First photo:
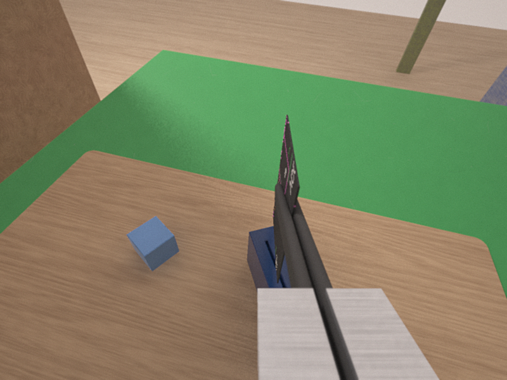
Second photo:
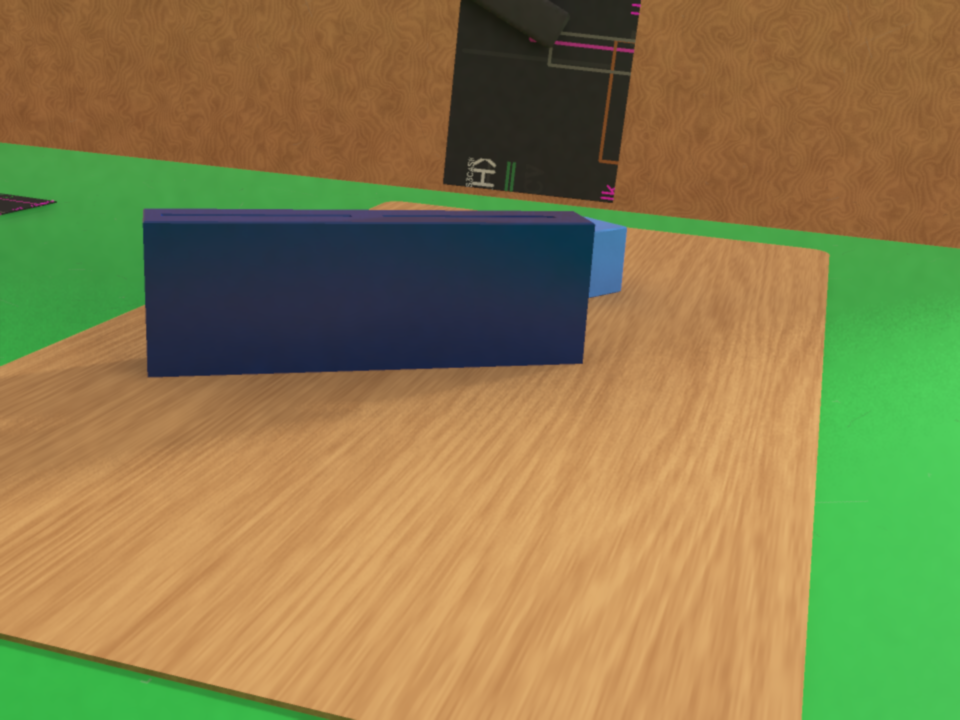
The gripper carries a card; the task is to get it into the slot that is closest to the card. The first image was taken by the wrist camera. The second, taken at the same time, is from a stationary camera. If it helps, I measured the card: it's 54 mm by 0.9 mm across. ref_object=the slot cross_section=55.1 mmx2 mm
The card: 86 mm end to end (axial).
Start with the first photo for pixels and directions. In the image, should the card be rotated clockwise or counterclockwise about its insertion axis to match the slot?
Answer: counterclockwise

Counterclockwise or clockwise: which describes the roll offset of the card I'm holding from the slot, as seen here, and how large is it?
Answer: Clockwise, 18°.

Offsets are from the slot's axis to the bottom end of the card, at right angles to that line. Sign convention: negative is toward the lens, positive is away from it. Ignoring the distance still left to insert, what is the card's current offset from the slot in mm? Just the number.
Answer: 15.9

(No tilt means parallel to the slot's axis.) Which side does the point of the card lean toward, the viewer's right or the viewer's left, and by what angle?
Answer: The viewer's right, 2°

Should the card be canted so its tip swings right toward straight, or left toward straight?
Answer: Left

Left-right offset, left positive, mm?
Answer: 8.0 mm

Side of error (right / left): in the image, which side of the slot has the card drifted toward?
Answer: Left

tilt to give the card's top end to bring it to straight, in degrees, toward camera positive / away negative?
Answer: +2°

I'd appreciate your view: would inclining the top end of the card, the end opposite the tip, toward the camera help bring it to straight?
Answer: Yes

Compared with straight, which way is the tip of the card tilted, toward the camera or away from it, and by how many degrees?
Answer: Toward the camera, 2°
